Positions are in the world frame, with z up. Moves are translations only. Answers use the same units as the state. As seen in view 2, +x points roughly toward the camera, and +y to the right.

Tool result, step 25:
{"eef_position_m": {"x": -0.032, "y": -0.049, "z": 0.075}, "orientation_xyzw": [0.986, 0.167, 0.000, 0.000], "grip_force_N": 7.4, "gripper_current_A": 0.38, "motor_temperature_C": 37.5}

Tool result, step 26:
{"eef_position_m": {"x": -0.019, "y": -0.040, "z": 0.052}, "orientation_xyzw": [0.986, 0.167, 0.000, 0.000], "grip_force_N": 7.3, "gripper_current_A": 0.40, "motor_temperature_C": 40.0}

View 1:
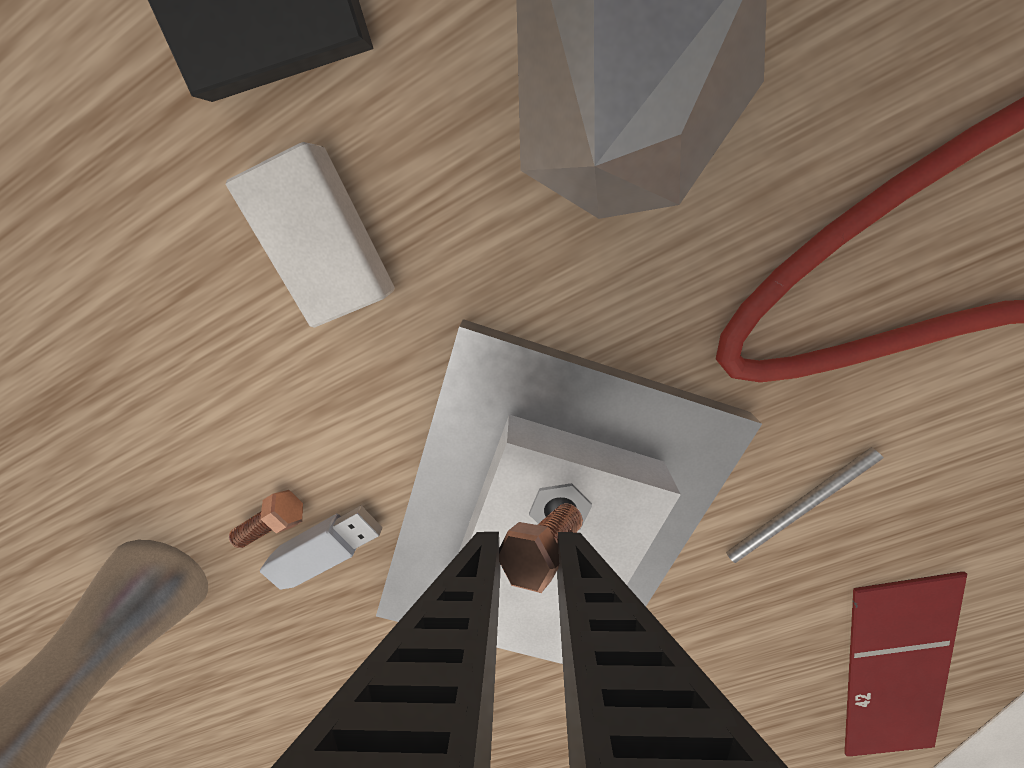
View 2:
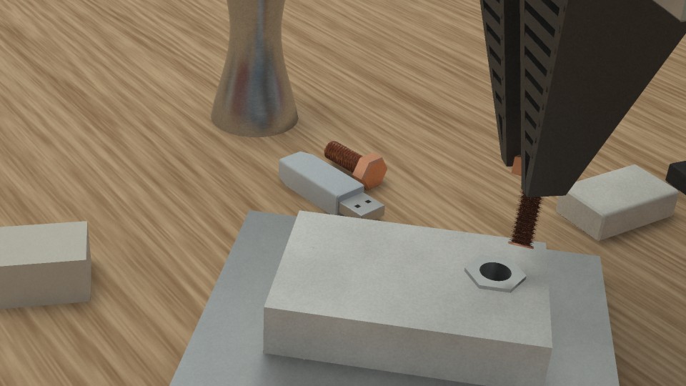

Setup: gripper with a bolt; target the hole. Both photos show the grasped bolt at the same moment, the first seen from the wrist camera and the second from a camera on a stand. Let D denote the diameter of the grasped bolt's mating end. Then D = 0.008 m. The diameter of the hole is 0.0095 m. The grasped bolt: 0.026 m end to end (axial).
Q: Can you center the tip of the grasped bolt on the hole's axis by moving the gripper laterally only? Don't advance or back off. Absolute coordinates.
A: {"x": -0.018, "y": -0.046, "z": 0.052}

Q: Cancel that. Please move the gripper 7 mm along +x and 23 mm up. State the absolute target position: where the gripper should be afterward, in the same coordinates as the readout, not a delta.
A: {"x": -0.012, "y": -0.040, "z": 0.075}
